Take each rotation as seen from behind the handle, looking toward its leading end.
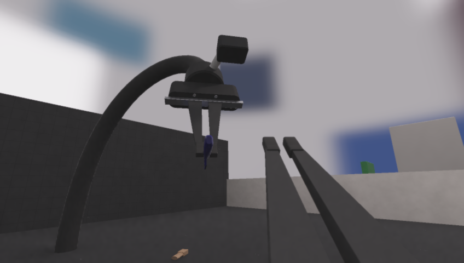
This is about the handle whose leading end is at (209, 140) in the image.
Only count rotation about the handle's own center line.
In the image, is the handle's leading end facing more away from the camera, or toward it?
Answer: toward
